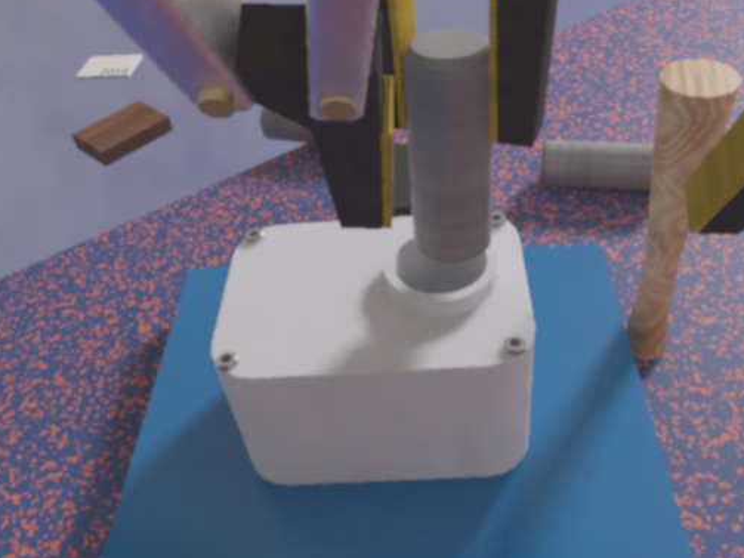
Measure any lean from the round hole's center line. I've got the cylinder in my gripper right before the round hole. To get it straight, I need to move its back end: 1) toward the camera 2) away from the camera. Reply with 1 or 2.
1
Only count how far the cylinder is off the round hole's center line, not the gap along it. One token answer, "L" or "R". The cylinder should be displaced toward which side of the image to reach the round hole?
L
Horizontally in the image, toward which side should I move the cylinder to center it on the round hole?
The left.
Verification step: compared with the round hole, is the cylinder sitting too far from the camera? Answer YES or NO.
NO
